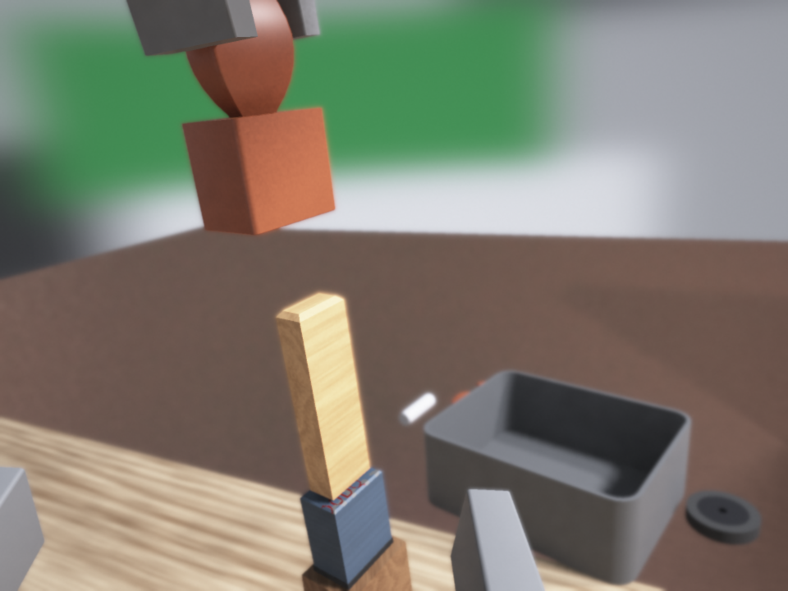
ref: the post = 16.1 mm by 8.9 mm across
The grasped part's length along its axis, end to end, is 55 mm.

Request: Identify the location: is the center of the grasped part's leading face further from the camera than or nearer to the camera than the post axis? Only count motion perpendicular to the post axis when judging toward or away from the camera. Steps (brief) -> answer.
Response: Leading end at (272, 220), post at (309, 302)
Gap along the axis ≈ 21.2 mm
Pushed straight on, it lands at (287, 299)
Its miss has a component of 7.1 px further from the camera
Scale that way ≈ 1.29 px/mm
Offset = 7.1 / 1.29 = 5.5 mm
Final answer: Further
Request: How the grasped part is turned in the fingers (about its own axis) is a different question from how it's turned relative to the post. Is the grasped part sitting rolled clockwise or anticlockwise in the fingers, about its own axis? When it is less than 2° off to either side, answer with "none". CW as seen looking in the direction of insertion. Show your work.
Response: Across its leading end, its midline runs from (227, 233) to (310, 208)
Square in the fingers, that would run from (243, 233) to (296, 208)
So it's rolled about 20° clockwise
Final answer: Clockwise
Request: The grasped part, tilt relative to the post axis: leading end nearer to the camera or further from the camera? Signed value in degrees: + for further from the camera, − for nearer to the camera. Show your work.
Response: If it were straight, the grasped part would be seen about 79° from end-on
It's seen about 79° from end-on
Its back end leans 79 - 79 = 0°
Final answer: 0
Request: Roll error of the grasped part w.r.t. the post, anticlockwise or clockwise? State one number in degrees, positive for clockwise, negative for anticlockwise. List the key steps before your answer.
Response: Across its leading end, its midline runs from (227, 233) to (310, 208)
Matched to the post, that would run from (228, 233) to (310, 208)
So it's rolled about 0°
Final answer: 0
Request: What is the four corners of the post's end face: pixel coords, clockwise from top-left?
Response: (282, 310), (318, 292), (335, 295), (299, 314)
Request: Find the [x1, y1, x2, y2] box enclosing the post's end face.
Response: [282, 292, 335, 314]
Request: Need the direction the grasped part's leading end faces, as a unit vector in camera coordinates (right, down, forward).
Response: [0.10, 0.93, 0.34]
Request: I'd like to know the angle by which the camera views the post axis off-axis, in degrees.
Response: 70
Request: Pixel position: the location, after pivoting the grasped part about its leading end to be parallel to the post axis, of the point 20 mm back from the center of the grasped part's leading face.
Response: (256, 137)
